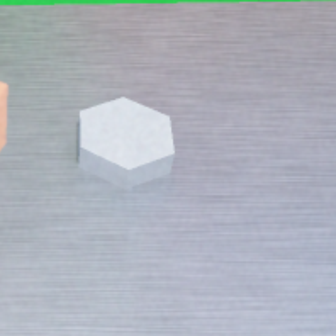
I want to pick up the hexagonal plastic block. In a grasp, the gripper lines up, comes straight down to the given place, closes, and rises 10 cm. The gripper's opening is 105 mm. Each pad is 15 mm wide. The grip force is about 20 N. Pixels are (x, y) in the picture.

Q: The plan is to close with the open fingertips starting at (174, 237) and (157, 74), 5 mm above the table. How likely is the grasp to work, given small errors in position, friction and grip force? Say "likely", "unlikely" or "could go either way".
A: could go either way
